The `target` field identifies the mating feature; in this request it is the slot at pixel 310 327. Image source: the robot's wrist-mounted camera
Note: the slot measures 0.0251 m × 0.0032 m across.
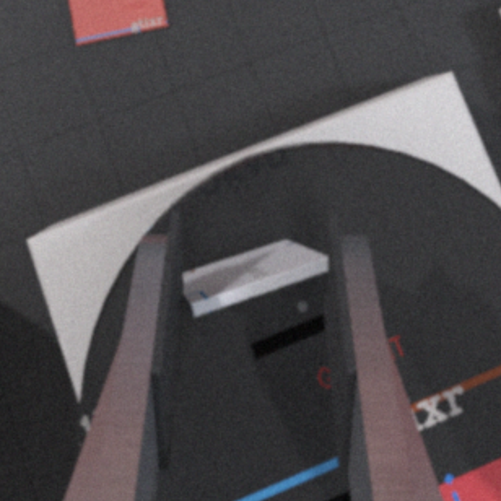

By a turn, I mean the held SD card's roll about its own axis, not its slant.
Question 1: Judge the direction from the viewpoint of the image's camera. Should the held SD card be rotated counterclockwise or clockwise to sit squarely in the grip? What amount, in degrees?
clockwise, 16.0°
